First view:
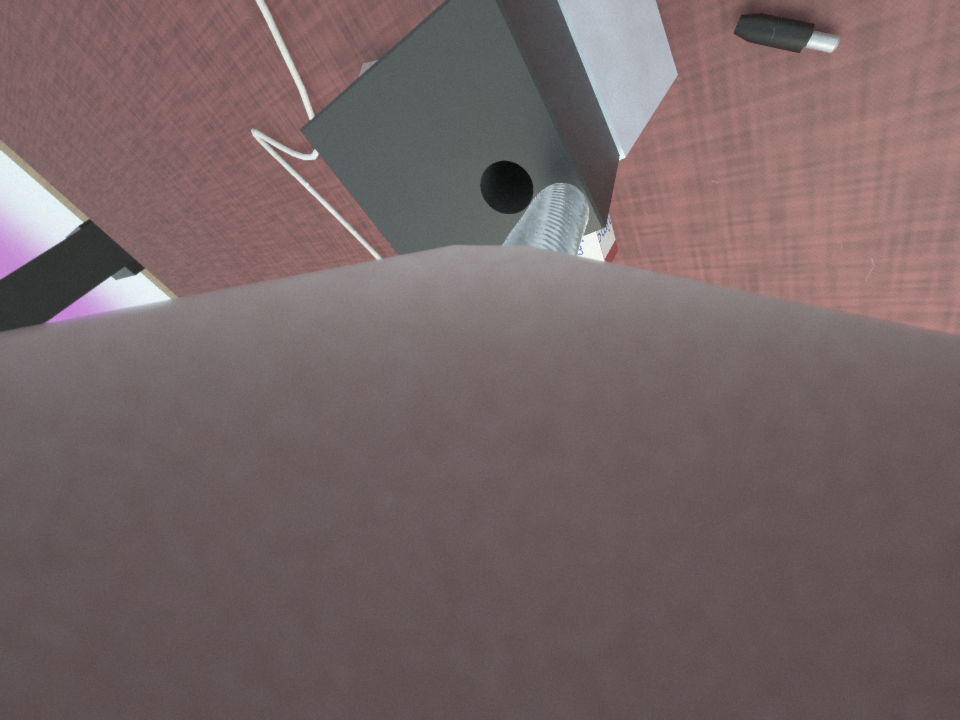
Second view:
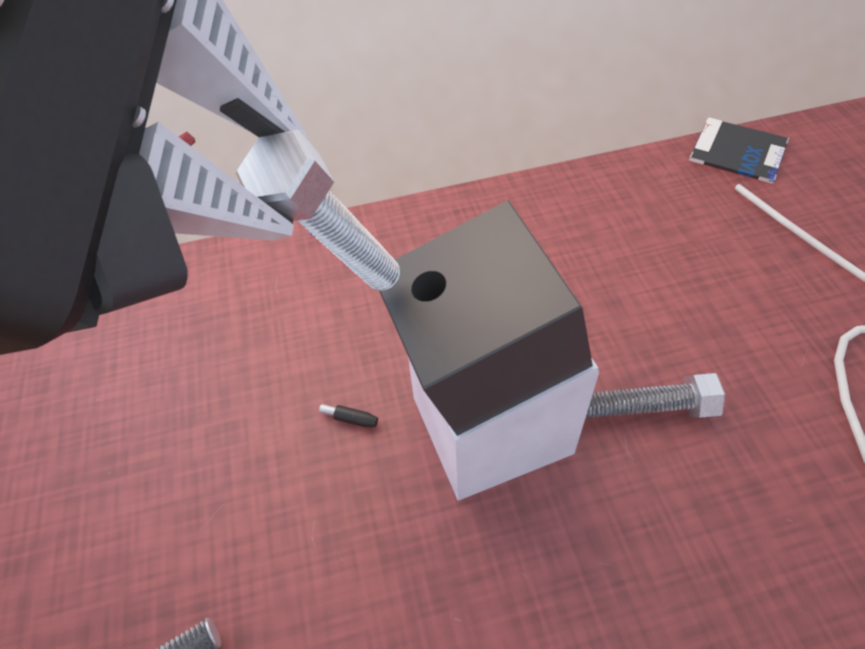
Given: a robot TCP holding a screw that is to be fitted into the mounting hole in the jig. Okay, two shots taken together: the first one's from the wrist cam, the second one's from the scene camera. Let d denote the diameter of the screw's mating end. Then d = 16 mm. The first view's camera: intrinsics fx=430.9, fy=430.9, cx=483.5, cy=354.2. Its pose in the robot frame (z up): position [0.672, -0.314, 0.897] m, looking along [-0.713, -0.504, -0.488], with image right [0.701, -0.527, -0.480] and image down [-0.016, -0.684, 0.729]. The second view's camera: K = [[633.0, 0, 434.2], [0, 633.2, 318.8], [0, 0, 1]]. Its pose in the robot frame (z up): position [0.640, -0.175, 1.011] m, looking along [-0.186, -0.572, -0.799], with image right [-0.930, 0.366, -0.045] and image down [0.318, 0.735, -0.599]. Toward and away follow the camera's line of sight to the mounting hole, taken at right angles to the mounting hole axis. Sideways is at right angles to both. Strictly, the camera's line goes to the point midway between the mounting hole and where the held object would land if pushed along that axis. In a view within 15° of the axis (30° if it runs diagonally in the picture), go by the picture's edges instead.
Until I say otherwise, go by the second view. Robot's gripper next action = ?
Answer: Tilt the screw's rear end 7 degrees right and 9 degrees to the far side, pivoting on its leading end. Shift the screw 15 mm right and 10 mm to the near side. Then slide it straight in.
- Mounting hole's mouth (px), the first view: x=506, y=188
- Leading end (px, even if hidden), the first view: x=560, y=211
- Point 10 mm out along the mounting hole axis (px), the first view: x=497, y=204
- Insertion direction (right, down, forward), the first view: [0.28, -0.70, 0.66]
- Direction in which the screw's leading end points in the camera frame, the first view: [0.28, -0.55, 0.79]
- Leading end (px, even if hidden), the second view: x=384, y=274
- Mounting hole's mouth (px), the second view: x=428, y=286
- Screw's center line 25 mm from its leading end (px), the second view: x=360, y=251
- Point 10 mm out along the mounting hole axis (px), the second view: x=421, y=273
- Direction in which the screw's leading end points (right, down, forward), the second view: [0.31, 0.32, 0.90]
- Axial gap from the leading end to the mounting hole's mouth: 10 mm
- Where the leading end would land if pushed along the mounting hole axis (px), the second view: x=391, y=286
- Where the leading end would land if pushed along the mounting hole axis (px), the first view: x=566, y=195

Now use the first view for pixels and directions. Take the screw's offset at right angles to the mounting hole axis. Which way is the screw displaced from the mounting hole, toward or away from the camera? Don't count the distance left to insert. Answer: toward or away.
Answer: toward

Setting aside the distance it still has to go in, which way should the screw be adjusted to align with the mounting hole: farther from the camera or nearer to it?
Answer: Farther
